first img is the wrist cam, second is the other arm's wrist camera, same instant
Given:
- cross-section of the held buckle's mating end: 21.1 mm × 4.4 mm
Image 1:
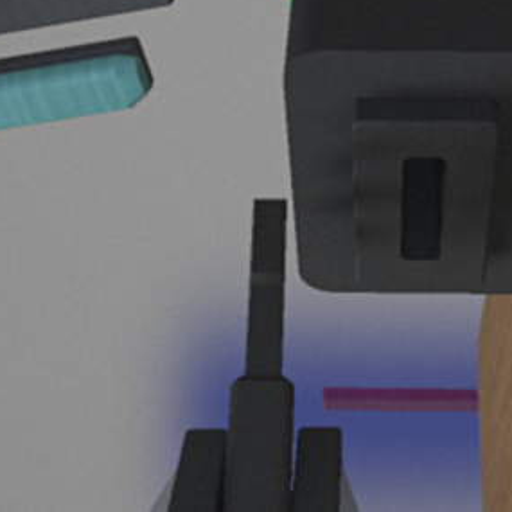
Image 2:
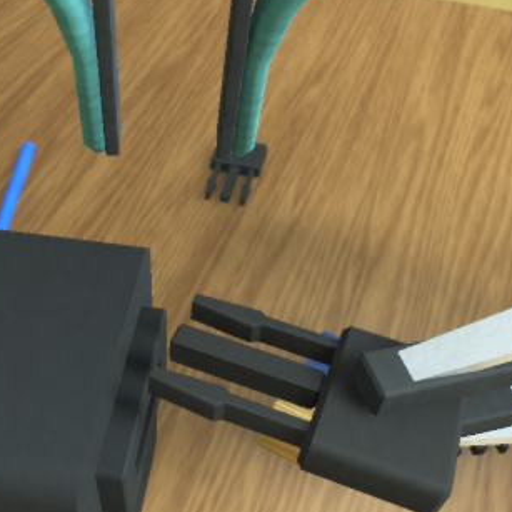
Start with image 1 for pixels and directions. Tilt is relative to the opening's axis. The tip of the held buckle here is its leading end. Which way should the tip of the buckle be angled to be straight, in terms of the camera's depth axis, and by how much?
Away from the camera, 12°

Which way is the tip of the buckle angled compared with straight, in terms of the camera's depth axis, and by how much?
Toward the camera, 12°

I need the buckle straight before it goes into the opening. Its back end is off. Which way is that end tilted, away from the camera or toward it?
Away from the camera.

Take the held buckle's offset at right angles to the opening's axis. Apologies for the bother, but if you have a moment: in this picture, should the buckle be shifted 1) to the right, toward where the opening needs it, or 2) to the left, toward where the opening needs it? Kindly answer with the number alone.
1

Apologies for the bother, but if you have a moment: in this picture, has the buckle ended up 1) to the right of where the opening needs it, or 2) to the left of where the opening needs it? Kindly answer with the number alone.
2

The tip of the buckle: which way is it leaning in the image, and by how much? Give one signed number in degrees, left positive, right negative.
2°

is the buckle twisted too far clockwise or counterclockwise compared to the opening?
clockwise

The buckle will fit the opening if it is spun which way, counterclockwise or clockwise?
counterclockwise

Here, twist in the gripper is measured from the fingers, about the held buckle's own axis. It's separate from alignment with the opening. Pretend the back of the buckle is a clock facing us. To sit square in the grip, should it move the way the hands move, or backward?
It should move backward, 4°.
